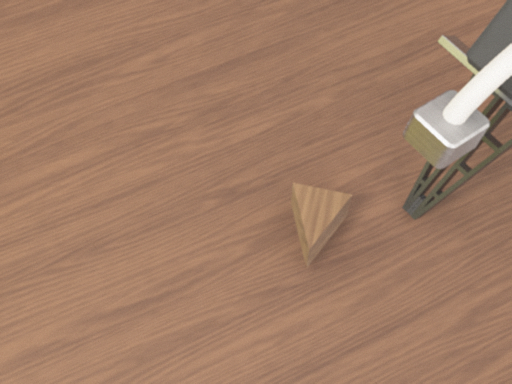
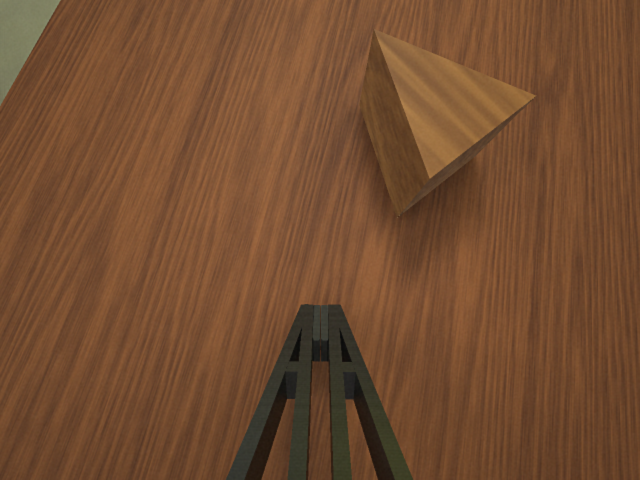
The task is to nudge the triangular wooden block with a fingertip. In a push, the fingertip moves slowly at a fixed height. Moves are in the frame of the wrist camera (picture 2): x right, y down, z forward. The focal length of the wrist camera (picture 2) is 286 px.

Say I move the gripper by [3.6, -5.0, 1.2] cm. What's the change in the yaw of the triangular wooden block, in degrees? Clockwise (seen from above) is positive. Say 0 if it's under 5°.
-20
